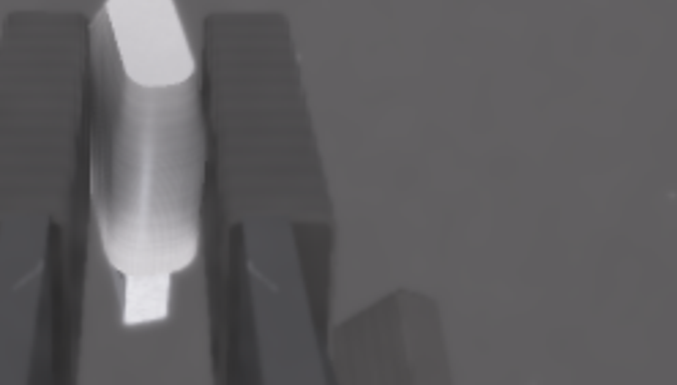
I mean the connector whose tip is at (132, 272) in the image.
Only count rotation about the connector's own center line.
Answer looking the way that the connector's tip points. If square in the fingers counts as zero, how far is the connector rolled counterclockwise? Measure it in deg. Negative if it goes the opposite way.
13

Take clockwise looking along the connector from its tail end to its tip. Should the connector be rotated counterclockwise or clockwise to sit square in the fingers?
Clockwise

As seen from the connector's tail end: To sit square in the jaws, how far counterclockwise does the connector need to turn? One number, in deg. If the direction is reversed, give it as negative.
-13

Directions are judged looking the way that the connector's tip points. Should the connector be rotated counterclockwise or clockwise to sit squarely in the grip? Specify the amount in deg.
13° clockwise
